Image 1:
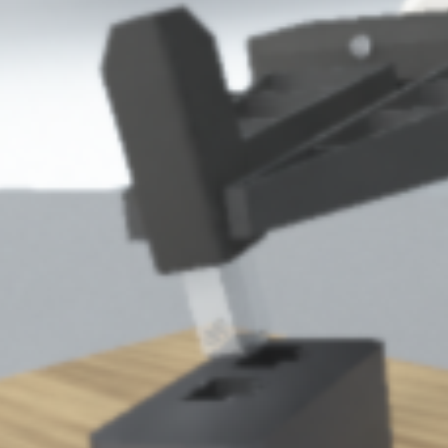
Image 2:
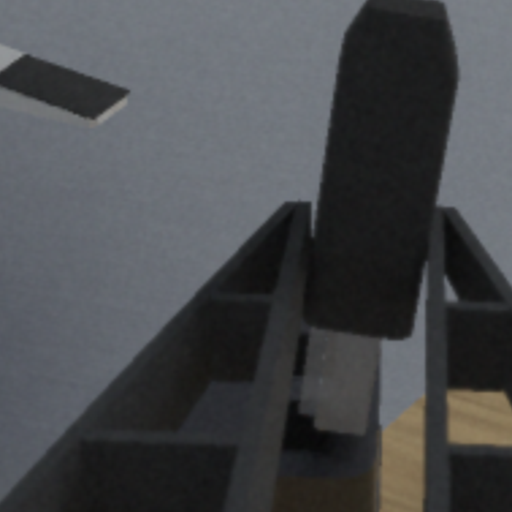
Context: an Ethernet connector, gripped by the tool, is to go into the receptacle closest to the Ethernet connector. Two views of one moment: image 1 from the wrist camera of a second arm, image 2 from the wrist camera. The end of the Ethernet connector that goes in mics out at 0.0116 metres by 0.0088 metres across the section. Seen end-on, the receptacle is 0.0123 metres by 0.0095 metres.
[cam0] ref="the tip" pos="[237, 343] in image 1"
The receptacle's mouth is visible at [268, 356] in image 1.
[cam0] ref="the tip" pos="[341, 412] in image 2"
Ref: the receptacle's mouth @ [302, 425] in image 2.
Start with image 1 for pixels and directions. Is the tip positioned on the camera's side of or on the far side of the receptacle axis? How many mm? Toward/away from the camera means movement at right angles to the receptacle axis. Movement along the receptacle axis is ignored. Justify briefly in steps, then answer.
Image 1: tip at [237, 343], receptacle at [268, 356]
Image 2: tip at [341, 412], receptacle at [302, 425]
Let g be the gap along the axis, d the offset away from image 1's camera, and s the offset to the right in image 1
s ≈ -4.7 mm
In image 1 it looks 2.7 mm out along the axis: 0.97 g + 0.24 d = 2.7
In image 2 it looks 1.7 mm out along the axis: 0.84 g - 0.51 d - 0.2 s = 1.7
Solving: g = 2.2 mm, d = 2.2 mm
Answer: far side, 2.2 mm
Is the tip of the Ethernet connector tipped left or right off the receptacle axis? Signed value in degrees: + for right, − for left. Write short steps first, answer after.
Tip at [237, 343]
50 mm back along its center line: [155, 41]
If it were straight, that would be at [203, 32]
The difference has a component of 48.5 px left
At about 6.45 px/mm, that's 48.5 / 6.45 = 7.5 mm
Its upper end leans asin(7.5 / 50) = 9° that way, so its tip points right
Answer: +9
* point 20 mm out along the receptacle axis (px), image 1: [255, 235]
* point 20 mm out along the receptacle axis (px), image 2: [301, 290]
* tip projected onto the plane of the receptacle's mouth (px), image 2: [341, 426]
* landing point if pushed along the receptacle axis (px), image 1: [238, 356]
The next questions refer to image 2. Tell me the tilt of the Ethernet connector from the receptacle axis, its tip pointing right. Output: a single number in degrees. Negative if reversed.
-8
